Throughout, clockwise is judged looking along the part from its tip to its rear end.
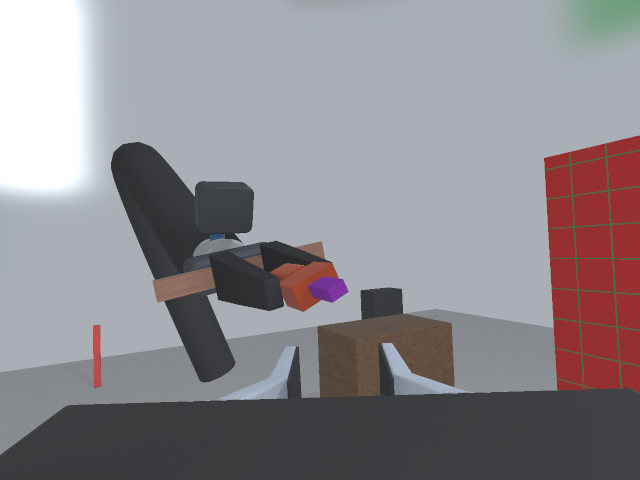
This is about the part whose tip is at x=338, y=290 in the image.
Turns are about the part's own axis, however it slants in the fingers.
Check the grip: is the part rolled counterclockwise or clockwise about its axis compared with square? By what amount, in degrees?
15.1 degrees counterclockwise
